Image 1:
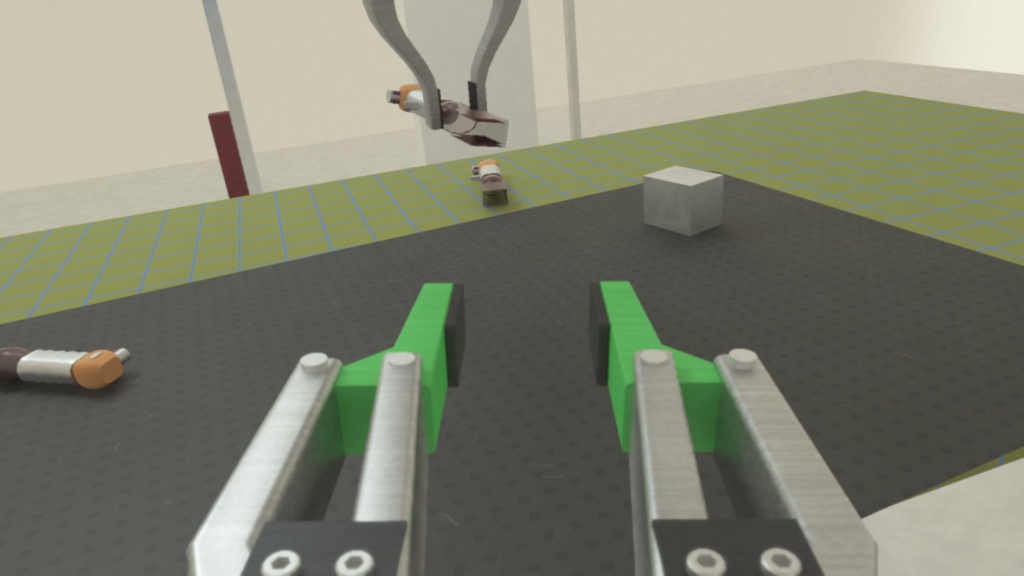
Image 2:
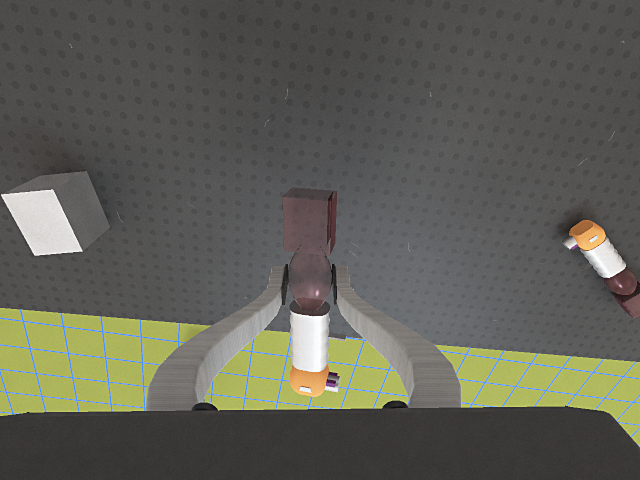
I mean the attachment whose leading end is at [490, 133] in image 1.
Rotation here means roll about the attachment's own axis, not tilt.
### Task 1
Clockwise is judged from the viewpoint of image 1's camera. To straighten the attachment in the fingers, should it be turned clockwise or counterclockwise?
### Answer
Counterclockwise

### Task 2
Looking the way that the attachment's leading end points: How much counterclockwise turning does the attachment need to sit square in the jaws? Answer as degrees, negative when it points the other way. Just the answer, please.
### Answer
-13
